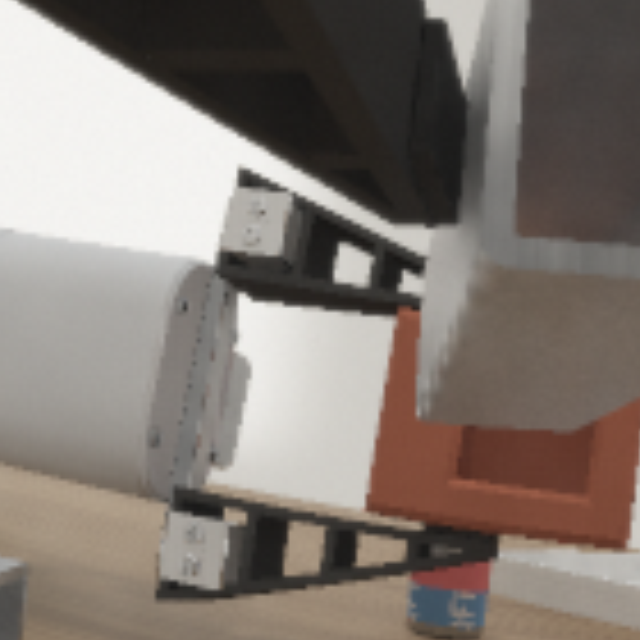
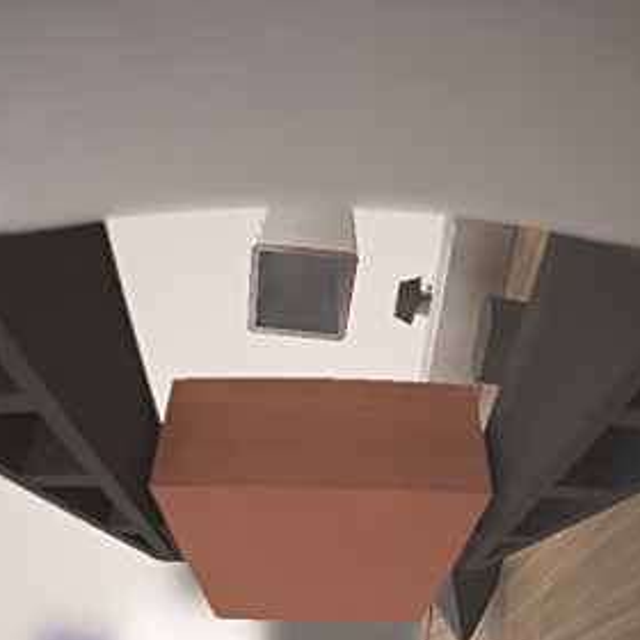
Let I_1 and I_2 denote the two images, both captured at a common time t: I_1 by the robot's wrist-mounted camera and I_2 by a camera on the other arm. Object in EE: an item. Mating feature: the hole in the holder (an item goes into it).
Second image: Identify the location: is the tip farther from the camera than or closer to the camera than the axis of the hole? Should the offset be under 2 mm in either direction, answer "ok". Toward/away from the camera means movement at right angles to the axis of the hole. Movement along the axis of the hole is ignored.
ok

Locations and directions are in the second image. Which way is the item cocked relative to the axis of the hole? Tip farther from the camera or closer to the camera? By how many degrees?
Closer, 13 deg

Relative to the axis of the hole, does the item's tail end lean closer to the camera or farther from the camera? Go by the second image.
Farther

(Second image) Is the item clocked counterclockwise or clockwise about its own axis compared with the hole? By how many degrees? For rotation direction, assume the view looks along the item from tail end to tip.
Counterclockwise, 6 deg

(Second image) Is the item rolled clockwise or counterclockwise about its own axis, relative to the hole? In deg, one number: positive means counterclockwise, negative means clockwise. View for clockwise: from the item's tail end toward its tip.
6

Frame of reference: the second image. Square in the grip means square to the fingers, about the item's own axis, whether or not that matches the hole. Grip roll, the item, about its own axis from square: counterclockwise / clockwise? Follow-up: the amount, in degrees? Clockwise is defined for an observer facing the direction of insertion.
0 deg
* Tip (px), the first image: (502, 344)
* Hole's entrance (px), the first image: (528, 422)
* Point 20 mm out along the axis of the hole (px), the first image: (519, 410)
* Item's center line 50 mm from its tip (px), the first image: (544, 286)
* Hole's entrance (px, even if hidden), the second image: (313, 481)
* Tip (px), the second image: (300, 293)
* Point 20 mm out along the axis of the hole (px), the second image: (316, 411)
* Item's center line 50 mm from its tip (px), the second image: (307, 236)
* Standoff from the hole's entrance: 65.1 mm
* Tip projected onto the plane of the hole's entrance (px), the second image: (287, 483)
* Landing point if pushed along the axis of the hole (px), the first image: (534, 398)

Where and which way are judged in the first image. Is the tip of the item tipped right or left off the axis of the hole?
Left
